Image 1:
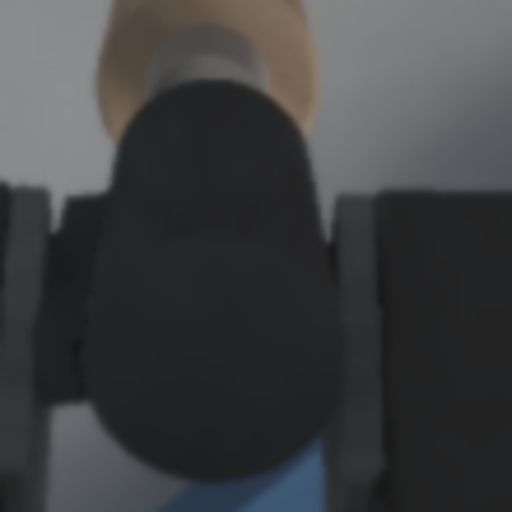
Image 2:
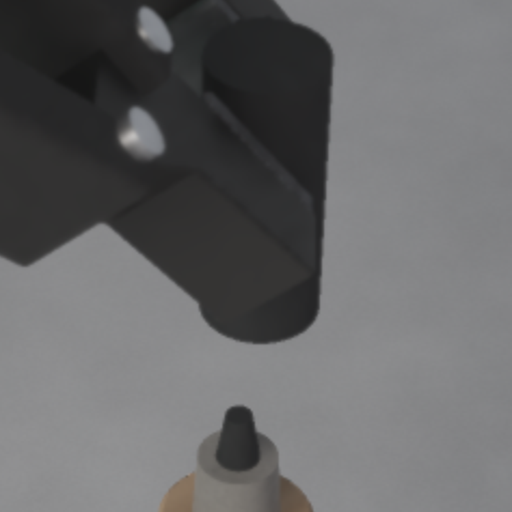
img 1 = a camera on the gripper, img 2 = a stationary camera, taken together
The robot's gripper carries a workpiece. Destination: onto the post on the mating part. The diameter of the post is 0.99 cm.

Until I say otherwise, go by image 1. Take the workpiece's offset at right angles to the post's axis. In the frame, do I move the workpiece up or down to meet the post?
down
